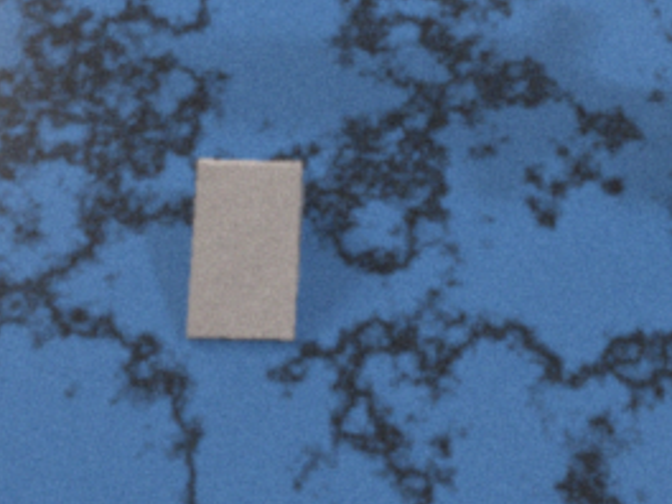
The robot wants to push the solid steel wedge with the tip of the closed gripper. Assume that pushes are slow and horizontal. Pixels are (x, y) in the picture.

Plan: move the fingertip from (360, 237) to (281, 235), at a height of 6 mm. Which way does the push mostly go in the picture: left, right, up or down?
left

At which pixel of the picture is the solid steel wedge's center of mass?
(248, 233)

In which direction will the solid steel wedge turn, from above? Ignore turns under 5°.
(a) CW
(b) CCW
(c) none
c
